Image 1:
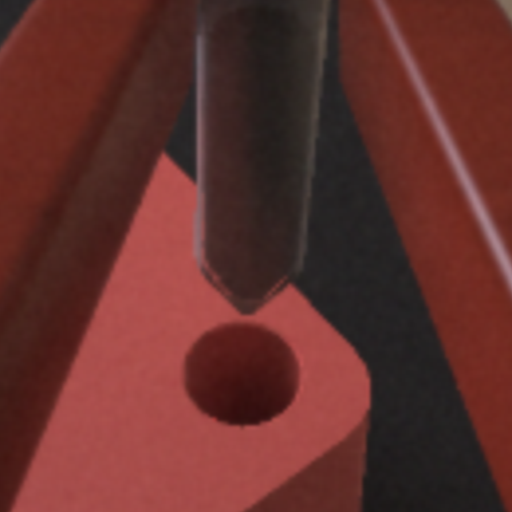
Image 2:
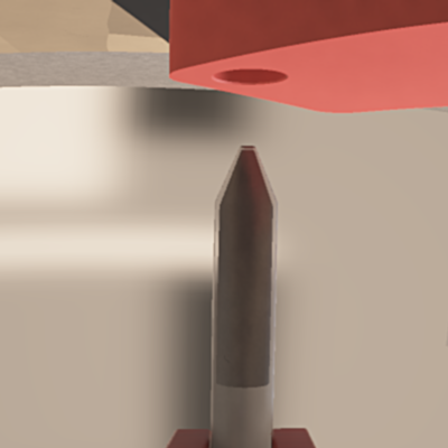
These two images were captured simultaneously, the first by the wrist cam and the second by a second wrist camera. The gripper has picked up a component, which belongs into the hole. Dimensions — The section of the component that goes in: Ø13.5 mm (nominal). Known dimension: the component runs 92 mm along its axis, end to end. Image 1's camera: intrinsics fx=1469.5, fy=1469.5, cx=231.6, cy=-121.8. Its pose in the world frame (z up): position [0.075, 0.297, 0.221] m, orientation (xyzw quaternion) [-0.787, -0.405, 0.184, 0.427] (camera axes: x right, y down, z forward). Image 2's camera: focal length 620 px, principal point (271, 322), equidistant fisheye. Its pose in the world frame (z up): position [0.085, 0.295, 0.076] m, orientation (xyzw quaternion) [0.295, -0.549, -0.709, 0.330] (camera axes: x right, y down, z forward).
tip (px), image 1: (246, 303)
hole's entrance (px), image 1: (243, 372)
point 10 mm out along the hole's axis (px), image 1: (243, 327)
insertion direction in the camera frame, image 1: [0.00, 0.80, 0.61]
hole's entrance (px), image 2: (249, 77)
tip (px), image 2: (247, 146)
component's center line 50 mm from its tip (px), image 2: (242, 379)
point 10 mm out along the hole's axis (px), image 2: (249, 122)
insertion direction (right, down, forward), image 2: [0.00, -0.98, -0.18]
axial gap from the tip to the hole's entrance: 15.5 mm
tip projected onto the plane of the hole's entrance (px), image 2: (247, 77)
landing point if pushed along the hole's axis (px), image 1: (246, 374)
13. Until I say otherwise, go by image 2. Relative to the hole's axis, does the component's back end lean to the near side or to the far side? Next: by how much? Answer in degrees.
near side, 5°
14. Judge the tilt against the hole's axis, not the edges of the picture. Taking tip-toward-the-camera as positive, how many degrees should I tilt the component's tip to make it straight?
5 degrees
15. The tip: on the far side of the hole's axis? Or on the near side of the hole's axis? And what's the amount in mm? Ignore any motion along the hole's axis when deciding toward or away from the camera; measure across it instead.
near side, 0.3 mm
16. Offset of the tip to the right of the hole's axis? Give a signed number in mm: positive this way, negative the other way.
-0.5
